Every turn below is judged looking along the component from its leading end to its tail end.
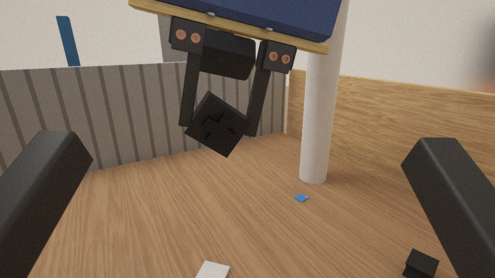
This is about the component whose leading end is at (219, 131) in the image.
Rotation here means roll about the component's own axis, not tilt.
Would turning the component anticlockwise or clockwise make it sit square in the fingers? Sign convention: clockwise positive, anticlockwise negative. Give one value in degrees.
-24
